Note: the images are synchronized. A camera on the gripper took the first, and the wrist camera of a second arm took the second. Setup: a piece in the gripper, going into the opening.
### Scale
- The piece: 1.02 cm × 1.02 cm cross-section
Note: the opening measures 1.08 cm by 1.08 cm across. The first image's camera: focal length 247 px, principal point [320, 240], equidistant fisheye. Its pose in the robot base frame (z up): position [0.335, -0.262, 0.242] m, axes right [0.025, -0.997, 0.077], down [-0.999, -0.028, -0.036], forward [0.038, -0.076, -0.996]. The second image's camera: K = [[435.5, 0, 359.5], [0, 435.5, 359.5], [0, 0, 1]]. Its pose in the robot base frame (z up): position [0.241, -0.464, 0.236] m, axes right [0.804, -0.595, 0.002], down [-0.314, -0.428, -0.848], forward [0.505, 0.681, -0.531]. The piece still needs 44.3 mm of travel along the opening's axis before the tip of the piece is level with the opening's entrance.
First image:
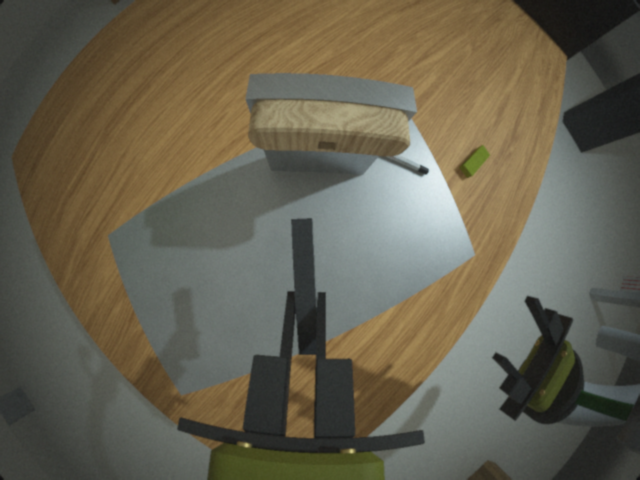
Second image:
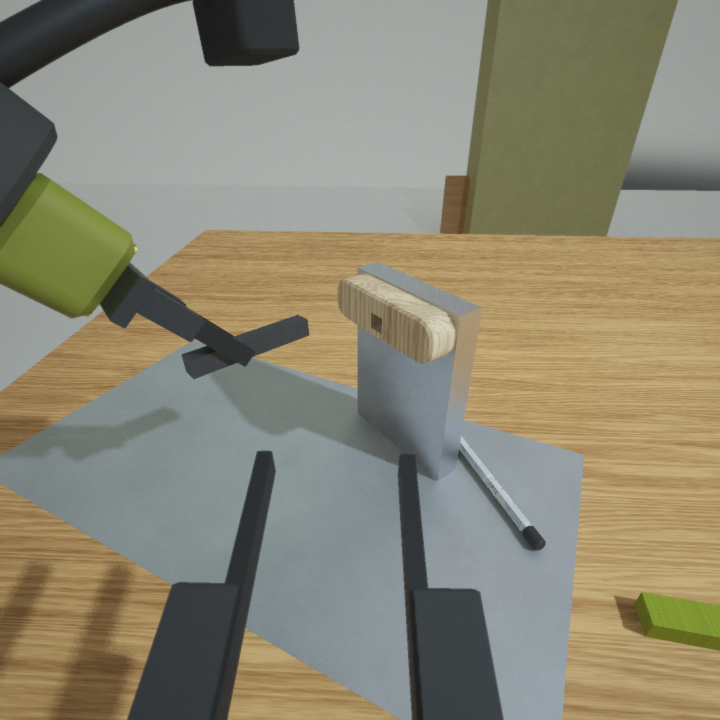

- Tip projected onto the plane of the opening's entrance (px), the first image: [305, 139]
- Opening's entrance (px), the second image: [376, 323]
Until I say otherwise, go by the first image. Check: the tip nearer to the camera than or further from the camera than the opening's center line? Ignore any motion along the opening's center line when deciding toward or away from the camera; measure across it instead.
Nearer
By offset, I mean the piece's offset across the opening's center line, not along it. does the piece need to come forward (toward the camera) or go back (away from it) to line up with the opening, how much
back, 7.8 mm
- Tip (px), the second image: [303, 324]
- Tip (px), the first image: [302, 219]
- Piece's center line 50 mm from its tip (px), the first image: [307, 316]
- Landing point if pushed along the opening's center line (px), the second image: [363, 305]
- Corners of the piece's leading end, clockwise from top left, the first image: [291, 219], [312, 218], [312, 220], [293, 221]
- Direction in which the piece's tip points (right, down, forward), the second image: [0.76, -0.34, 0.55]
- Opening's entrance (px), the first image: [327, 145]
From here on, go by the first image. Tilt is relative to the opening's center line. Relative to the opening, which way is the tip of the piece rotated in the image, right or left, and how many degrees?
Left, 3.8 degrees
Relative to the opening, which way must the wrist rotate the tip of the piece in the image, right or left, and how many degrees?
Right, 3.8 degrees
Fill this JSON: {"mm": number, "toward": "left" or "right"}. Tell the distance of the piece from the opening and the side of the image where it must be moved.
{"mm": 12.5, "toward": "right"}
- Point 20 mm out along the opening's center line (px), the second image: [350, 332]
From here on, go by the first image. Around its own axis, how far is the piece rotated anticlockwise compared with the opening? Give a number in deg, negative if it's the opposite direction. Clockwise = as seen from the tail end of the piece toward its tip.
+4.7
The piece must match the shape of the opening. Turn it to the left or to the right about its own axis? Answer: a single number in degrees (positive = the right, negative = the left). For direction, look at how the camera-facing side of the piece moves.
+4.7
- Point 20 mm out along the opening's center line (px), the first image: [326, 178]
